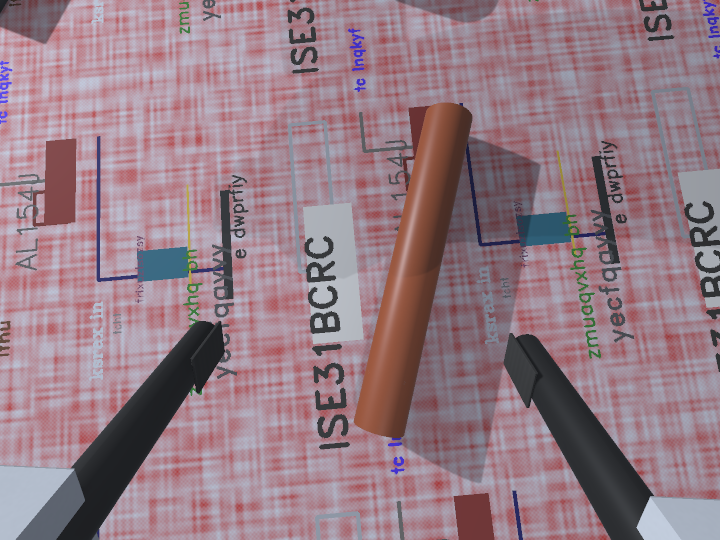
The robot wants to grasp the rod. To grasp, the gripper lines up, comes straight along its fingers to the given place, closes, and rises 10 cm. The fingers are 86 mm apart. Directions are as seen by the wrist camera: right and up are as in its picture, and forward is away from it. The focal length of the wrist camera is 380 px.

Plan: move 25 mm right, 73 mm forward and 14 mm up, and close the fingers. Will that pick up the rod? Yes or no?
Yes

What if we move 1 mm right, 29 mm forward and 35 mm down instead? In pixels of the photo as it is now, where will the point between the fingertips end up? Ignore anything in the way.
(364, 419)
